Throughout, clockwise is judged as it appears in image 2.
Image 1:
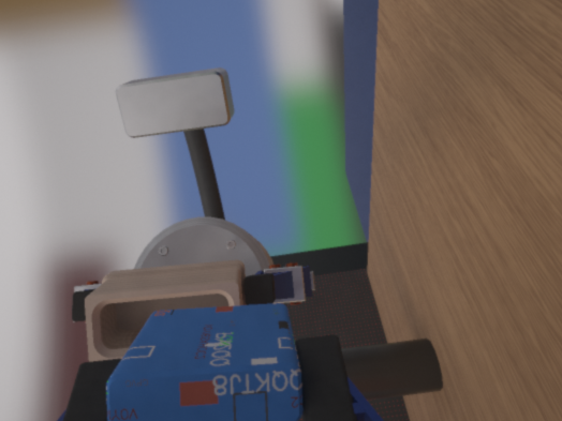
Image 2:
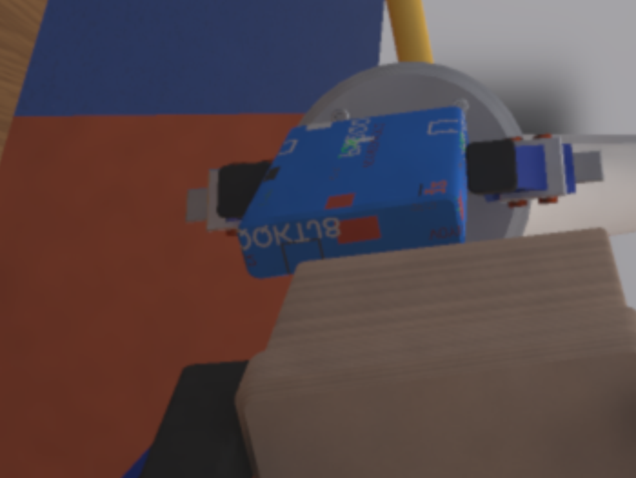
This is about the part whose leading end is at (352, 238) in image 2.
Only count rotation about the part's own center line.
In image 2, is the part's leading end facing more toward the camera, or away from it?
toward

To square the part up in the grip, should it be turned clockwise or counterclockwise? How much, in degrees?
3° clockwise
